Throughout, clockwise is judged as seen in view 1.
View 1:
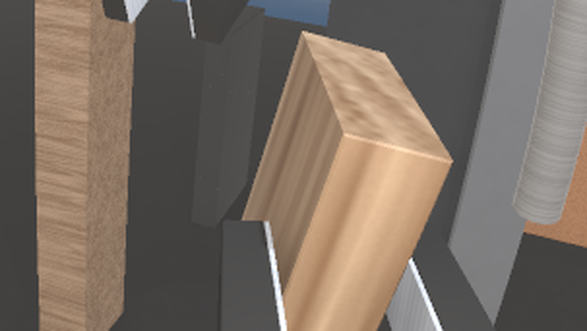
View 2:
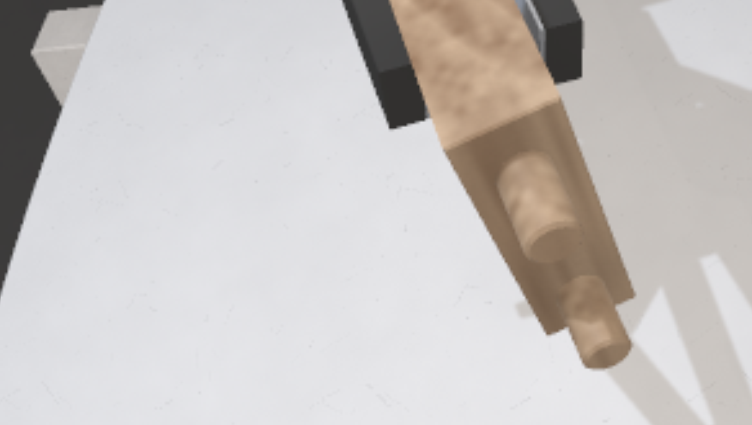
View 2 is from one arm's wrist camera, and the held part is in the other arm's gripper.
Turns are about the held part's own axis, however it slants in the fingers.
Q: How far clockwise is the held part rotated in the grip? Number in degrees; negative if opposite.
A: 13
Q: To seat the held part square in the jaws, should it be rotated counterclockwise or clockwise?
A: counterclockwise
